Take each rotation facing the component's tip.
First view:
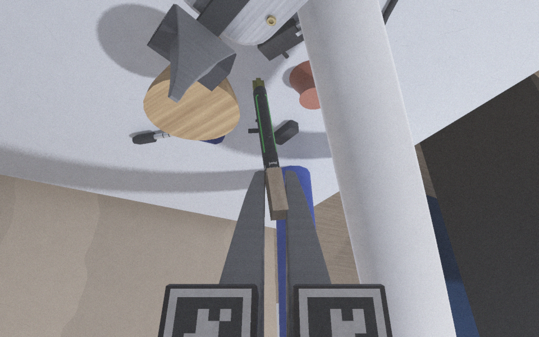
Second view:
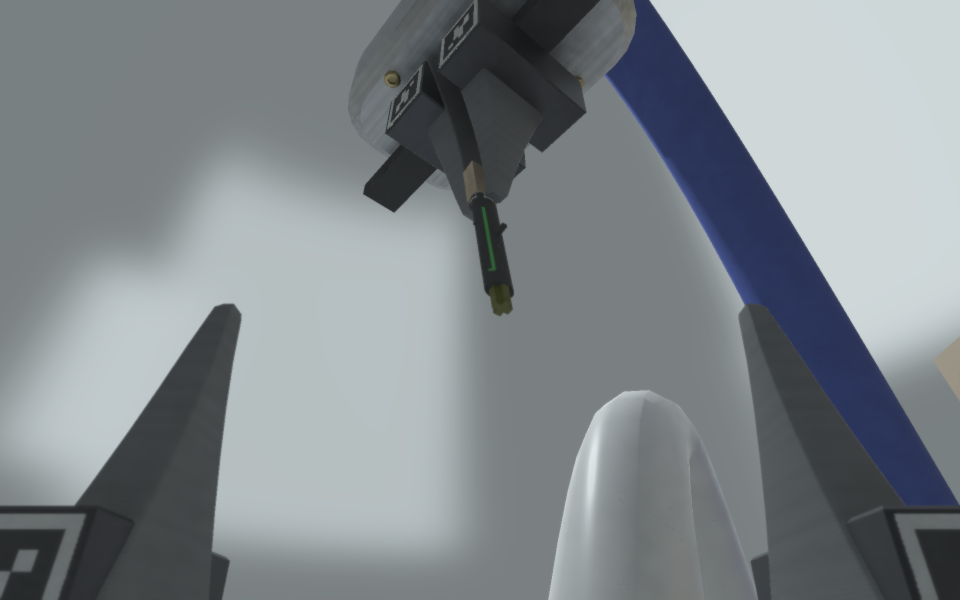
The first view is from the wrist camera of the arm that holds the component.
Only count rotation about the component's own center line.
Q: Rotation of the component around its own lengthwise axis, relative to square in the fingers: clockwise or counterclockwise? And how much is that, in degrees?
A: counterclockwise, 6°
